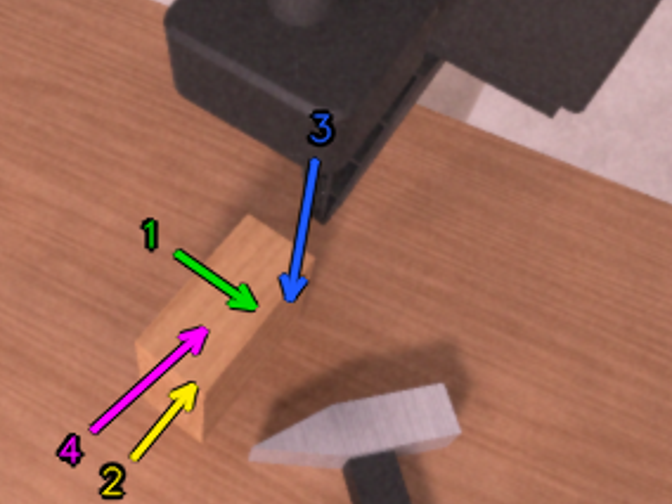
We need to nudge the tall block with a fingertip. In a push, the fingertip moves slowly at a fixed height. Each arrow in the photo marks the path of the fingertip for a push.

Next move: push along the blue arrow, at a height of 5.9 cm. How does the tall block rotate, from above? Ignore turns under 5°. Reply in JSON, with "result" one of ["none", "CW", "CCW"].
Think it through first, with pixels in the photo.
The push goes from (314, 161) to (290, 297).
In the photo, it goes mostly down.
The center of mass is at (224, 333). Projected to the push's height, it's at (226, 305).
The push's line passes right of the center of mass.
Pushing down, right of the center of mass, turns it clockwise.
Answer: {"result": "CW"}
